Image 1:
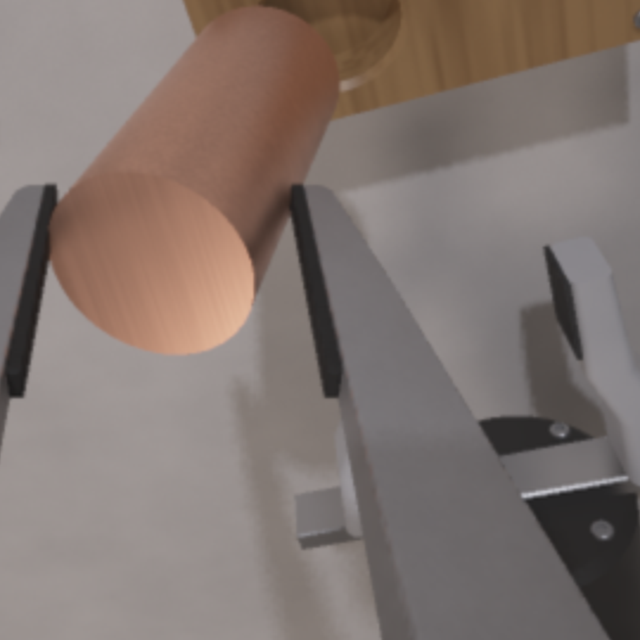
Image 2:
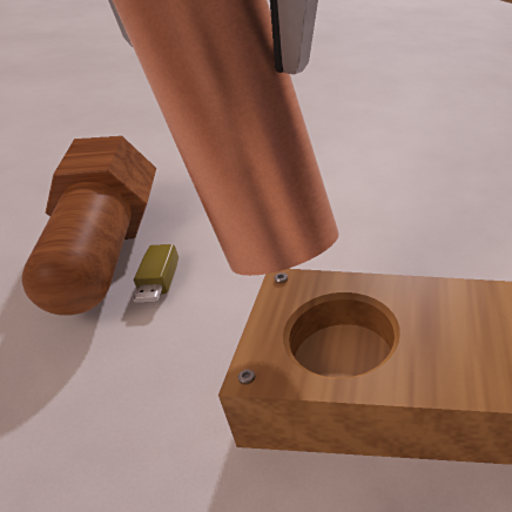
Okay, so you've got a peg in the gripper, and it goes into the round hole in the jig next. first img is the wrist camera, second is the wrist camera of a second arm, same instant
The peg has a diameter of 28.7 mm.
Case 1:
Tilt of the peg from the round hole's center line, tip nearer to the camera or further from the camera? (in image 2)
nearer

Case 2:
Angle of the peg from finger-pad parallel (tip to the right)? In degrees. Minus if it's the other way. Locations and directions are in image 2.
19

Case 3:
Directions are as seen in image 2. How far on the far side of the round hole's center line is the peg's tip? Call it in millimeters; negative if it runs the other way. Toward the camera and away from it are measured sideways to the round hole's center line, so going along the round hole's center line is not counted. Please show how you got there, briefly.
Image 2: tip at [285, 247], round hole at [342, 331]
Image 1: tip at [262, 80], round hole at [330, 27]
Let g be the gap along the axis, d the offset away from image 2's camera, and s the offset to the right in image 2
s ≈ -12.6 mm
In image 2 it looks 22.3 mm out along the axis: 0.68 g + 0.73 d + 0.05 s = 22.3
In image 1 it looks 5.7 mm out along the axis: 0.51 g - 0.84 d - 0.19 s = 5.7
Solving: g = 23.0 mm, d = 10.0 mm
So: 10.0

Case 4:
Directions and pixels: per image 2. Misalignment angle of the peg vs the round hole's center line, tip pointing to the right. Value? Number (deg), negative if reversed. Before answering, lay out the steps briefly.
Tip at [285, 247]
50 mm back along its center line: [205, 33]
If it were straight, that would be at [253, 33]
The difference has a component of 55.7 px to the left
At about 5.27 px/mm, that's 55.7 / 5.27 = 10.6 mm
Its rear end leans asin(10.6 / 50) = 12° that way, so its tip points to the right
So: 12
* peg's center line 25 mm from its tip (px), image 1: [224, 142]
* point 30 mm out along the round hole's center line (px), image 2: [337, 244]
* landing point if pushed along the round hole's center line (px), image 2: [294, 311]
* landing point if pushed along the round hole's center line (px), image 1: [253, 19]

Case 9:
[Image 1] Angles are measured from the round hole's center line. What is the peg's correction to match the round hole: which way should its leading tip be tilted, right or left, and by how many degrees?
Left, 16 degrees

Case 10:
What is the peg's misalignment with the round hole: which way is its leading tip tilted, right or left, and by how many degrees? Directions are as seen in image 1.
Right, 16 degrees
